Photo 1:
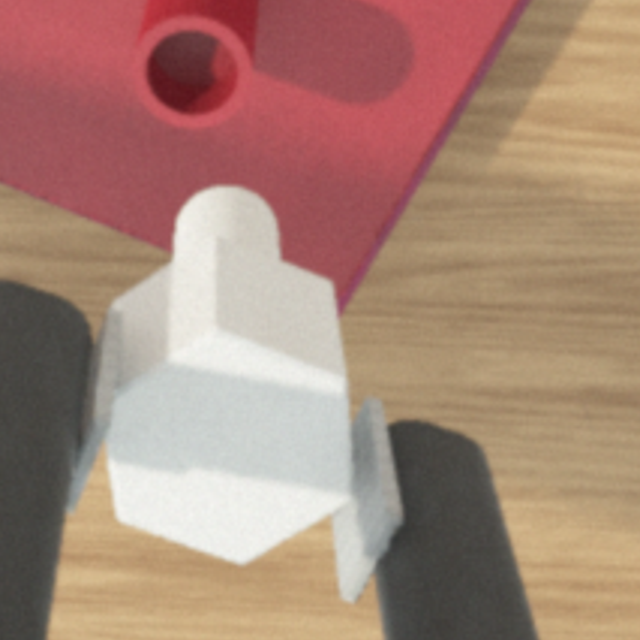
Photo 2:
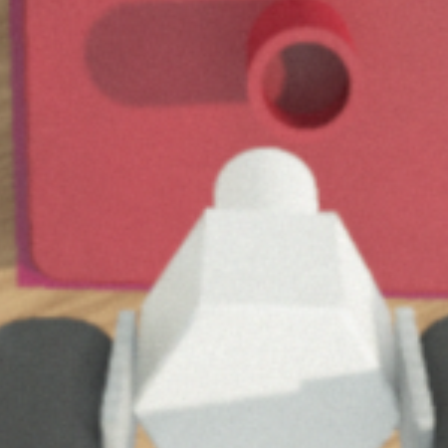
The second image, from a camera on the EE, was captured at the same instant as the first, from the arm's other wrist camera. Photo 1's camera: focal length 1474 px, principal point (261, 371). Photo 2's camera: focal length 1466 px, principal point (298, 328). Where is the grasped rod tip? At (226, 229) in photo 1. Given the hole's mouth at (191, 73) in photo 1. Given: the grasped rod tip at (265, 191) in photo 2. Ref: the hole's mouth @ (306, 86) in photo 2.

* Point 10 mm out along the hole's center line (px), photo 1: (186, 103)
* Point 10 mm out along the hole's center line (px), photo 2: (309, 101)
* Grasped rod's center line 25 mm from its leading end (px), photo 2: (266, 284)
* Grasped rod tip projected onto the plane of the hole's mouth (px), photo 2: (260, 106)
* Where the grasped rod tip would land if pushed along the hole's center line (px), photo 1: (243, 73)
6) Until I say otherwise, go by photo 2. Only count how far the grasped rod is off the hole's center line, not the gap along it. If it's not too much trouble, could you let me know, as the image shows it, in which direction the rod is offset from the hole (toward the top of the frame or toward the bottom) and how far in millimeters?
Toward the bottom of the frame, 3.0 mm
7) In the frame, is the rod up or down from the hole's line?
It's down from the line in the frame.
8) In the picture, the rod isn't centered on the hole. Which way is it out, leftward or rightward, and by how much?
Leftward, 7.1 mm
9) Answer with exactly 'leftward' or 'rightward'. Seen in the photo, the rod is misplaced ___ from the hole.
leftward
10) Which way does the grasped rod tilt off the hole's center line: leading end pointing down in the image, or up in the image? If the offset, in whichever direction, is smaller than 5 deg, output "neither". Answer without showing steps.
Up
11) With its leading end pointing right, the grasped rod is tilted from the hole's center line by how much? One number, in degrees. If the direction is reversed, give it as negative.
1
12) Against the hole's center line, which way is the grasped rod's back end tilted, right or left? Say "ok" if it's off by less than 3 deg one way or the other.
ok
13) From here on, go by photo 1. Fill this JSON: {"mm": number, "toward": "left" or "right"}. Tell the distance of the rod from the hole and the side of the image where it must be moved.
{"mm": 7.6, "toward": "left"}
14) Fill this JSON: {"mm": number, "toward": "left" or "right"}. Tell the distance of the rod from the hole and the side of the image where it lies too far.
{"mm": 7.6, "toward": "right"}
